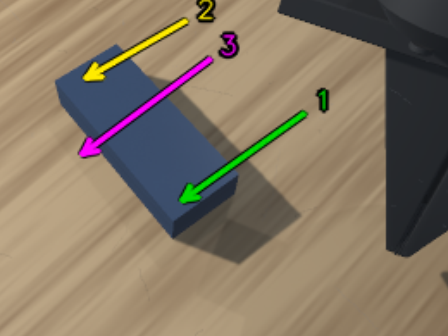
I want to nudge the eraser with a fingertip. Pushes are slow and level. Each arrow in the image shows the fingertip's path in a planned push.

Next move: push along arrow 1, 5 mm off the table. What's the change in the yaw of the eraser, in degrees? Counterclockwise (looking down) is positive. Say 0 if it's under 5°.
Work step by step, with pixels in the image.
The push goes from (303, 113) to (183, 199).
In the image, it goes mostly left.
The center of mass is at (143, 136).
The push's line passes below the center of mass.
Pushing left, below the center of mass, turns it clockwise.
Answer: -25
